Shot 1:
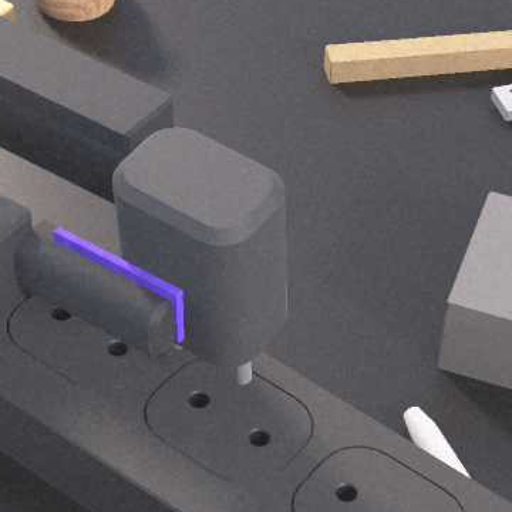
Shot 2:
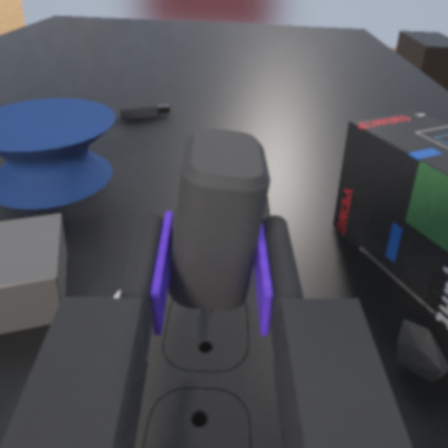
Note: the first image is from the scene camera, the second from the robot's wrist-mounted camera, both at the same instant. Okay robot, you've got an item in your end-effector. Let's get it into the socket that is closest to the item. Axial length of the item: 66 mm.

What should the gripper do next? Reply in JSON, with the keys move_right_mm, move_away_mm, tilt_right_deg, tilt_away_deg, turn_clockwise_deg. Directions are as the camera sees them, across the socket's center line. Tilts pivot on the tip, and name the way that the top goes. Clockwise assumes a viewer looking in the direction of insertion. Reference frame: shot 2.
{"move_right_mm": 2.1, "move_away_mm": 7.5, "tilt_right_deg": -6, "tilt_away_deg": 1, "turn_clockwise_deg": 2}
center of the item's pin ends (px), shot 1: x=210, y=360
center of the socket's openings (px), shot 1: x=228, y=418
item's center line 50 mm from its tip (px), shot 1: x=201, y=225
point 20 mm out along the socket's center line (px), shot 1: x=232, y=364
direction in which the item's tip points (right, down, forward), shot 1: [-0.04, 0.66, 0.75]
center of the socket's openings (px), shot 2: x=207, y=326
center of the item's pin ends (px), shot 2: x=201, y=313
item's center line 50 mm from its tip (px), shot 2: x=219, y=195
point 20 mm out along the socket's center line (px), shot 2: x=207, y=286
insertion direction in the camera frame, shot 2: [-0.04, 0.91, 0.41]
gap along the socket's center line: 14.4 mm
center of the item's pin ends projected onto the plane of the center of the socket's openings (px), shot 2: x=201, y=342
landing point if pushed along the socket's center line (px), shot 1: x=209, y=399

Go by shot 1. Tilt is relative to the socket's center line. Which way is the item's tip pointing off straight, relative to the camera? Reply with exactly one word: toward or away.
away

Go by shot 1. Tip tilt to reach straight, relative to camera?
5° toward the camera.
